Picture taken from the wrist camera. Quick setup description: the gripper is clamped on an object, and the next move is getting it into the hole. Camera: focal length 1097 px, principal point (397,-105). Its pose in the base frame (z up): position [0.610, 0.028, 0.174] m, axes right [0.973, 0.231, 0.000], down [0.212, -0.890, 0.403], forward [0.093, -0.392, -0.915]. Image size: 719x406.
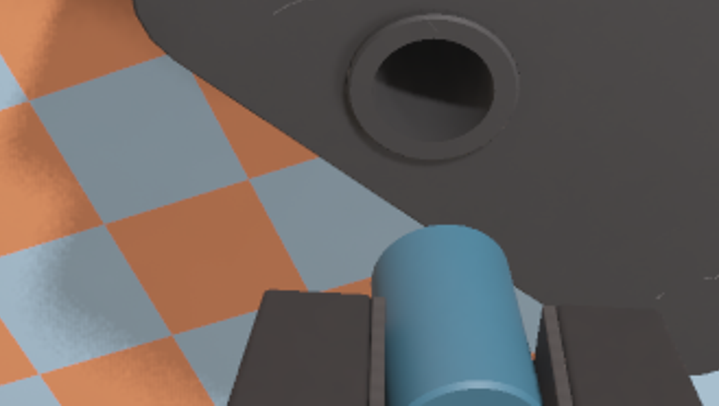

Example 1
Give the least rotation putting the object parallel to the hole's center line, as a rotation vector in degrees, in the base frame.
[1, -5, 0]

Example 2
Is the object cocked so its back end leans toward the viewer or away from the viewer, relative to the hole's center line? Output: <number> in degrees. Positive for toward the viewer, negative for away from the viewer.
-1

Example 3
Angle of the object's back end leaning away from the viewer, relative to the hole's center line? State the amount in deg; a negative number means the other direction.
1

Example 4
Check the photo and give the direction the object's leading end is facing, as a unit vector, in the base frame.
[-0.09, -0.01, -1.00]

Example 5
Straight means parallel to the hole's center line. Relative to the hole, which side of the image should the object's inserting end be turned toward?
Right

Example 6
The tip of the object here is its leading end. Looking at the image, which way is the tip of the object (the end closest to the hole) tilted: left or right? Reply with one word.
left

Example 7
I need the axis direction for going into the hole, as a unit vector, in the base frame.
[0.00, 0.00, -1.00]

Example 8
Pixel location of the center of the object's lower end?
(440,279)

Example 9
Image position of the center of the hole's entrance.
(433,91)

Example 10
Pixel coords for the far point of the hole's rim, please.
(435,141)

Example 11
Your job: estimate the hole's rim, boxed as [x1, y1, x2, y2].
[371, 38, 494, 141]

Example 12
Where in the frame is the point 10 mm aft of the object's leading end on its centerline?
(455,368)

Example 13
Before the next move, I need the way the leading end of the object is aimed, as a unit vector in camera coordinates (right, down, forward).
[-0.09, -0.41, 0.91]

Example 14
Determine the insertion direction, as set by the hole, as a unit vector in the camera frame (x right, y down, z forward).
[0.00, -0.40, 0.92]

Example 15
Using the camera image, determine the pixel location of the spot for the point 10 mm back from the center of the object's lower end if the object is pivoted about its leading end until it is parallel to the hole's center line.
(444,368)

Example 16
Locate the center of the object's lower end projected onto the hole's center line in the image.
(442,273)

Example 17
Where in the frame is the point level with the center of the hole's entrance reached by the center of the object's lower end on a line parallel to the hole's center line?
(431,96)
